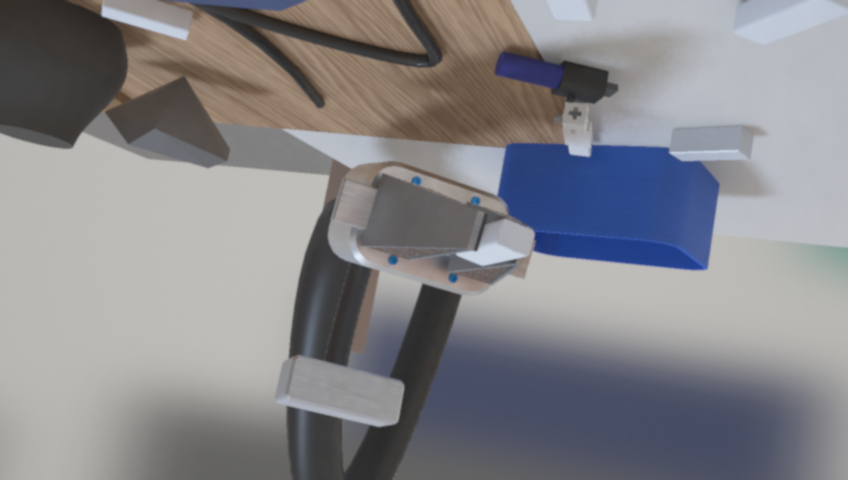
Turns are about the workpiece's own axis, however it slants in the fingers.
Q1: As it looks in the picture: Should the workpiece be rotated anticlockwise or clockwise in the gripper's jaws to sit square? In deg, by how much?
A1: anticlockwise, 5°
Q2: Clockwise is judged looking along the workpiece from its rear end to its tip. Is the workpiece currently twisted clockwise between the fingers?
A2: no
